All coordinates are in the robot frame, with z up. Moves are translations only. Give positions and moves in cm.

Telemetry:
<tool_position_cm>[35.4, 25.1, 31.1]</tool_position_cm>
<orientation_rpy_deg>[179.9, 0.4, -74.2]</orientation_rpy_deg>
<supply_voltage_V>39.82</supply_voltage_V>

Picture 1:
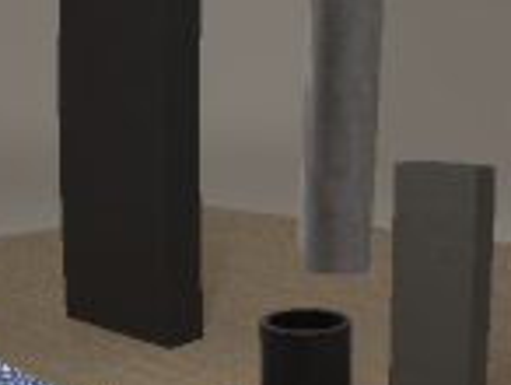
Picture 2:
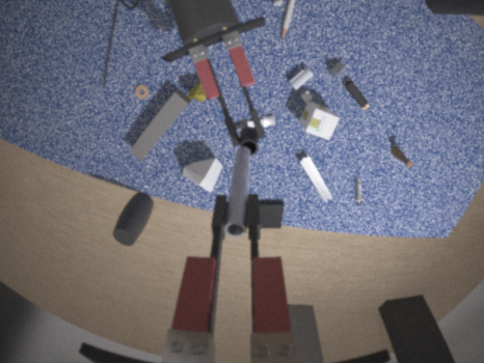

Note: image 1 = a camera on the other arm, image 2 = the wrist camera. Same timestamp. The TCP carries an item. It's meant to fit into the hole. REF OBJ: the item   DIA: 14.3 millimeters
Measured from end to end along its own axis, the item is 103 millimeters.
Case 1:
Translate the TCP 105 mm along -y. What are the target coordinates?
[35.4, 14.6, 31.1]
